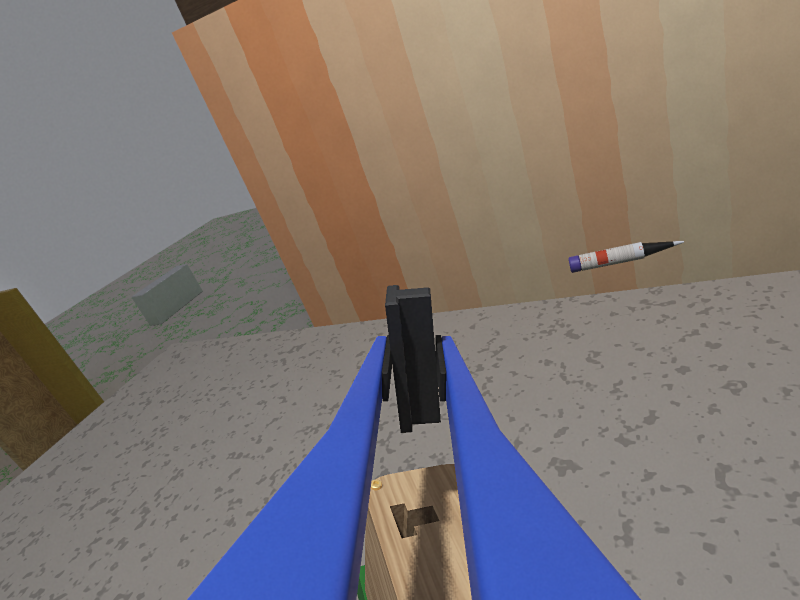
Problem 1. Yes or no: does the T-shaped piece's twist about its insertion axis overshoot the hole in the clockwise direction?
Yes
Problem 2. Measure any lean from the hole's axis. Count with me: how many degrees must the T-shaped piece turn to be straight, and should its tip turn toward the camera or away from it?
5 degrees, toward the camera.
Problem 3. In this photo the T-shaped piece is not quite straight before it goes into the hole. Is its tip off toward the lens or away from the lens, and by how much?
Away from the lens, 5°
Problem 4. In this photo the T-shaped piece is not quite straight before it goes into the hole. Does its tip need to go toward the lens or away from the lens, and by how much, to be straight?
Toward the lens, 5°
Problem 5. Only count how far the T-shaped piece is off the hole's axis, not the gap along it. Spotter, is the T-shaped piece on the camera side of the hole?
No
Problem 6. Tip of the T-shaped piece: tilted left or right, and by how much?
Right by 7°
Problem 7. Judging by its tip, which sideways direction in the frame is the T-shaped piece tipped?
Right
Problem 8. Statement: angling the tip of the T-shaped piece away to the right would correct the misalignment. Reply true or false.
false
